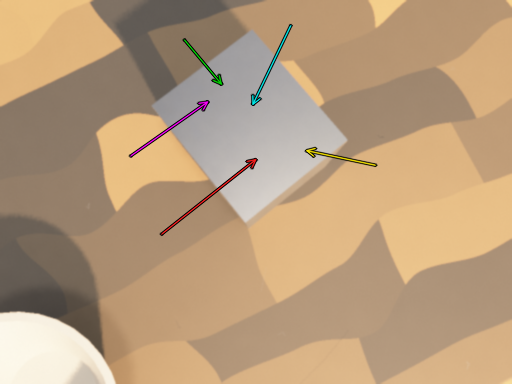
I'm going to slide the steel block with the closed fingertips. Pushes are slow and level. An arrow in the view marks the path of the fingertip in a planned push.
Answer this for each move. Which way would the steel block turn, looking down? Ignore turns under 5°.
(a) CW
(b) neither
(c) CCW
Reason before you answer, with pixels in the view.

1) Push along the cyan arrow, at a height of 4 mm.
Center of mass: (250, 140)
Path: (290, 25) to (252, 104)
Looking along the push, its line passes 10 mm right of the center of mass.
Pushing on the right turns it counterclockwise.
Answer: c
